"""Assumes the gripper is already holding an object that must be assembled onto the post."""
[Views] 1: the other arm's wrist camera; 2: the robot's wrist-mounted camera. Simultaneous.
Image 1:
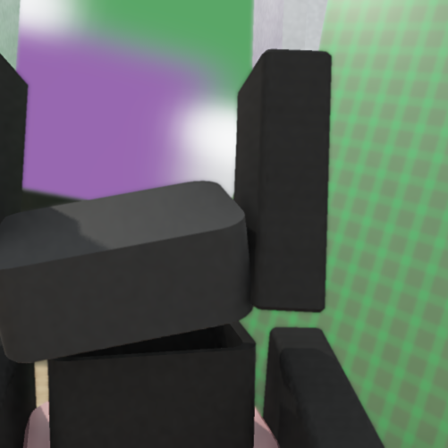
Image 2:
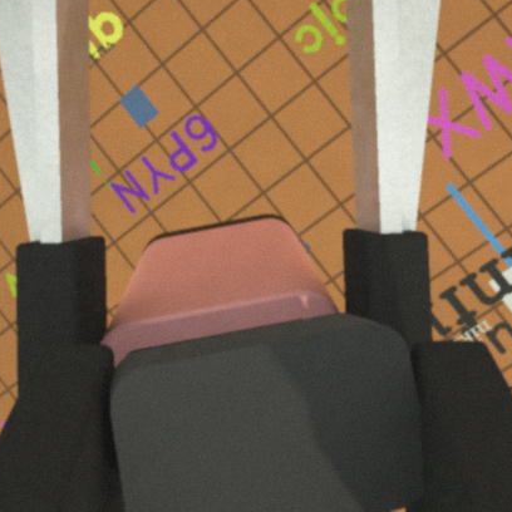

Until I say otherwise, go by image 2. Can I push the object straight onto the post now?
No. Tilt the object's back end 8° left and 9° away from the camera, pivoting on its leading end. Shift the object 0.29 cm left and 0.44 cm away from the camera. Then guide it straight on.
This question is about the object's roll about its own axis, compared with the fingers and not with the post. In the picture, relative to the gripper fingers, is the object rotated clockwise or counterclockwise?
It's rotated counterclockwise.
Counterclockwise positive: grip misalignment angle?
+9°
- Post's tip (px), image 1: (147, 331)
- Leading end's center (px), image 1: (126, 305)
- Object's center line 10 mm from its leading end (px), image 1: (114, 237)
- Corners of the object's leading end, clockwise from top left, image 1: (16, 294), (223, 254), (262, 318), (1, 370)
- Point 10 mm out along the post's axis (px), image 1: (147, 264)
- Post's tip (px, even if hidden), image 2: (229, 431)
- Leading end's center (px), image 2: (252, 413)
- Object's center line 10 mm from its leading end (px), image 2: (268, 433)
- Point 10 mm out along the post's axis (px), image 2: (230, 467)
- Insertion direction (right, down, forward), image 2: [0.00, -0.06, 1.00]
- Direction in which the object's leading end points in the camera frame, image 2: [-0.14, 0.11, 0.98]
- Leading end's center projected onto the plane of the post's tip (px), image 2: (250, 395)
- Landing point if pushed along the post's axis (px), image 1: (127, 344)
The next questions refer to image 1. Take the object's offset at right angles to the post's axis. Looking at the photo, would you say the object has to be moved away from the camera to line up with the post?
Yes
